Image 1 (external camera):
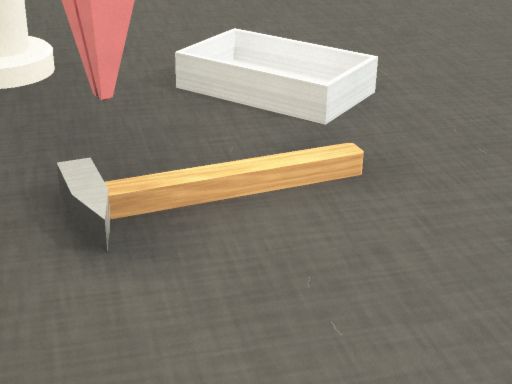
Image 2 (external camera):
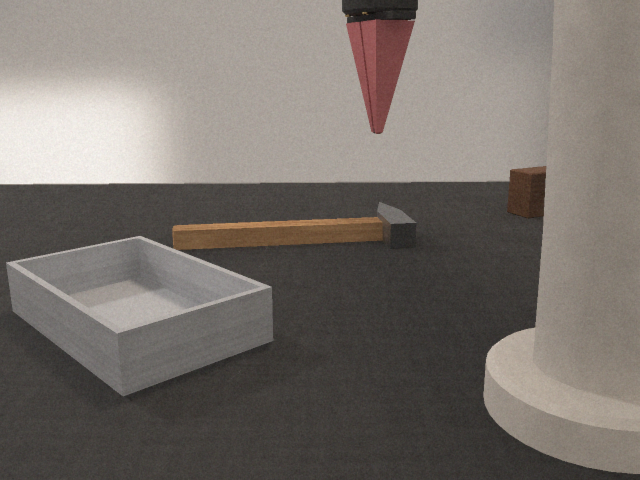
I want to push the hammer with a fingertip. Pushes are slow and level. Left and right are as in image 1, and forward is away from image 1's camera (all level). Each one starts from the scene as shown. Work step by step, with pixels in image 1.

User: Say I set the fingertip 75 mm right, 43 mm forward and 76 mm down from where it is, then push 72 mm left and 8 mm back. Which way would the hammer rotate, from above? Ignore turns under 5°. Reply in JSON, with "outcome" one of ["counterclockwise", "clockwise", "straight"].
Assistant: Center of mass: (106, 195)
Path: (250, 195) to (126, 199)
The line of the push goes through the center of mass.
The fingertip meets that side 74° from head-on, so it slides along it, and the force ends up right of the center of mass.
That turns it counterclockwise.
Answer: {"outcome": "counterclockwise"}

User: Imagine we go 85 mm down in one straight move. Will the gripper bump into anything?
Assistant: Path of the gripper's tip: (102, 97) to (113, 242)
Height above the table: 82 mm to -3 mm
After 62 mm, a finger hits the hammer at (106, 206).
Answer: Yes.

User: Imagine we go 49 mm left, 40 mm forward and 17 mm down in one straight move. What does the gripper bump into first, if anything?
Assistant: Path of the gripper's tip: (102, 97) to (28, 99)
Height above the table: 82 mm to 65 mm
Nothing is in the way.
Answer: Nothing

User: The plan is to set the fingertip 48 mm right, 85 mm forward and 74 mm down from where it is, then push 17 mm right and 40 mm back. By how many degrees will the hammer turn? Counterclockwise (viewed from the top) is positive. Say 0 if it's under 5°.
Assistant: Center of mass: (106, 195)
Path: (207, 161) to (232, 190)
Looking along the push, its line passes 72 mm left of the center of mass.
Pushing on the left turns it clockwise.
Answer: -21

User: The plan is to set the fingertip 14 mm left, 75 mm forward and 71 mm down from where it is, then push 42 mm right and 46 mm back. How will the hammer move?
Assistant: Center of mass: (106, 195)
Path: (108, 162) to (168, 197)
Looking along the push, its line passes 24 mm left of the center of mass.
Pushing on the left turns it clockwise.
Answer: It slides, and turns clockwise by about 35° (seen from above).

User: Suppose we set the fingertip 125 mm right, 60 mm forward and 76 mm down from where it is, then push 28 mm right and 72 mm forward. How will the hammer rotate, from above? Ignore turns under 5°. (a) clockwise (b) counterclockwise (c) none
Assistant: Center of mass: (106, 195)
Path: (331, 184) to (362, 138)
Looking along the push, its line passes 115 mm right of the center of mass.
Pushing on the right turns it counterclockwise.
Answer: b
